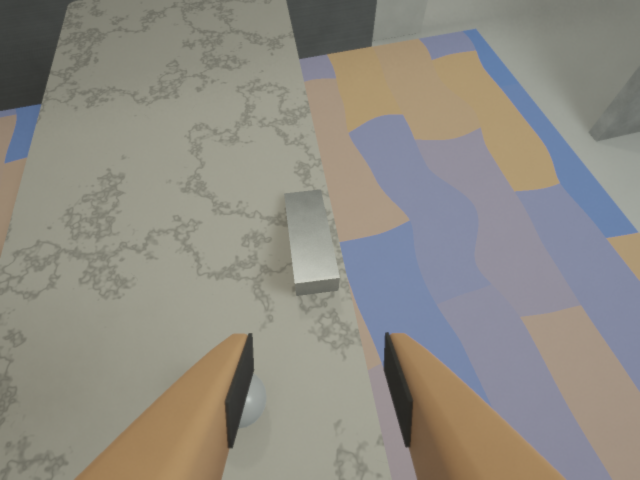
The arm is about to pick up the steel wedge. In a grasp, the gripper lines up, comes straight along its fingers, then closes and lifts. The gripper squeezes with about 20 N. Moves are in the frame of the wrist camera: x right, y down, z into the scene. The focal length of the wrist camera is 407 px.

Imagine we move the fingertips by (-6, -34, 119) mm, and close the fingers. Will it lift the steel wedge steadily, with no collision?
No.

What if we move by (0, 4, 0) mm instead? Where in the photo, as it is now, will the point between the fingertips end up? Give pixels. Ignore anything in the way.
(318, 363)

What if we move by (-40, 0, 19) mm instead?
(221, 338)
